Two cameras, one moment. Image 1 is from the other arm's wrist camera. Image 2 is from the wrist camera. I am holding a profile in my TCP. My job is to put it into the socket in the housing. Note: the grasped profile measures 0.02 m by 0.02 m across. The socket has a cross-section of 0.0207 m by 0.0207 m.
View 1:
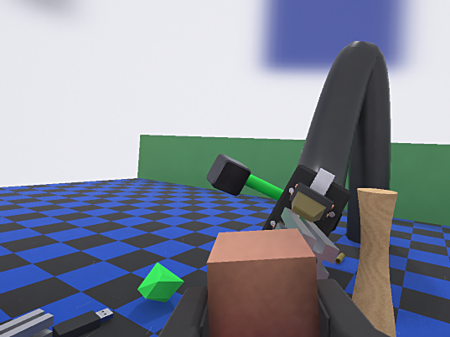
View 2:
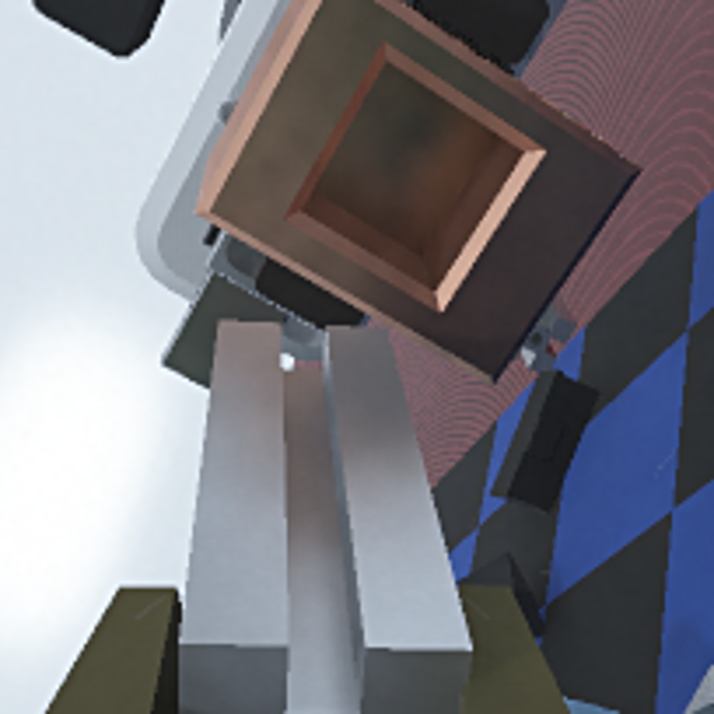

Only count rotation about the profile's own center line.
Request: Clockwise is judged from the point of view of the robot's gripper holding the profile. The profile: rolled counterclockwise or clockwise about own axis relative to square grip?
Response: Clockwise
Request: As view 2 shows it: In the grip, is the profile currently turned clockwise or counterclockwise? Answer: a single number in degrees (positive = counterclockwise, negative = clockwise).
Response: -4
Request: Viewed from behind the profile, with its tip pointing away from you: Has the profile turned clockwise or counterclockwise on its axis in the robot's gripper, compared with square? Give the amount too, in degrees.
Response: 4° clockwise
